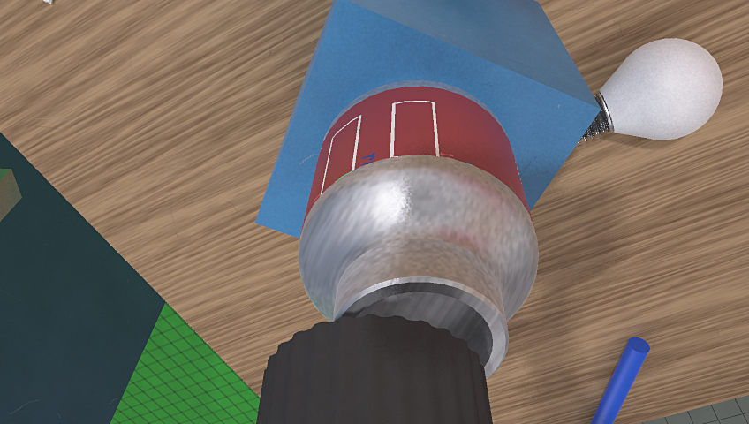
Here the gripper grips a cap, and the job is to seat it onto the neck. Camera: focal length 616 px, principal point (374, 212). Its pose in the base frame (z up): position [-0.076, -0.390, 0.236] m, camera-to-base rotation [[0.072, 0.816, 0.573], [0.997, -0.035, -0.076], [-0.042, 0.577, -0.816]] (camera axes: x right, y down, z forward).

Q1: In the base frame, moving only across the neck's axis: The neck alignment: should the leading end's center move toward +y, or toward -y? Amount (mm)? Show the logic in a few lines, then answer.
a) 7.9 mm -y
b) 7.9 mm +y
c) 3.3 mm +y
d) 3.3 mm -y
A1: Move to the right ≈ 8.0 mm, along [0.06, 1.00, 0.00]
Move away from the viewer ≈ 1.0 mm, along [1.00, -0.06, 0.00]
y: 8.0 × 1.0 + 1.0 × -0.06 = 7.9 mm
Final answer: b
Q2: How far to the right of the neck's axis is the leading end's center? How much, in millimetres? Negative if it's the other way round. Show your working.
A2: Leading end at (374, 383), neck at (418, 346)
Gap along the axis ≈ 9.9 mm
Pushed straight on, it lands at (376, 341)
Its miss has a component of 42.3 px to the left
Scale that way ≈ 5.27 px/mm
Offset = 42.3 / 5.27 = 8.0 mm
Final answer: -8.0
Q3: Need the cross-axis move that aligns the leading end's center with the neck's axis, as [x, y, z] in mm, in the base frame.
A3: [1.5, 8.0, 0.0]
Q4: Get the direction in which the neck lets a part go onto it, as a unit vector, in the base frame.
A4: [0.00, 0.00, -1.00]
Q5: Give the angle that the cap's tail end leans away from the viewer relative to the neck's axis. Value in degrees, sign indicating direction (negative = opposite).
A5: +7
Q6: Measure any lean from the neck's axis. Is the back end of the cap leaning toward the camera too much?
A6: No
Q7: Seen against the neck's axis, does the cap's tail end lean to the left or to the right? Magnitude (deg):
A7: Right, 2°
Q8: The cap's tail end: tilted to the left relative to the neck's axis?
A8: No
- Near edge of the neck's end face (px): (421, 282)
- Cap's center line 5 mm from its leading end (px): (374, 409)
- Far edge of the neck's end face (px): (416, 400)
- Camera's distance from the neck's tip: 12.0 cm
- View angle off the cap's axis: 58°
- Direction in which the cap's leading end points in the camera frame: [0.00, -0.67, 0.74]
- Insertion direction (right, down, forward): [0.04, -0.58, 0.82]
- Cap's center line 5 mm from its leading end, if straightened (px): (373, 407)
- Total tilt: 7°
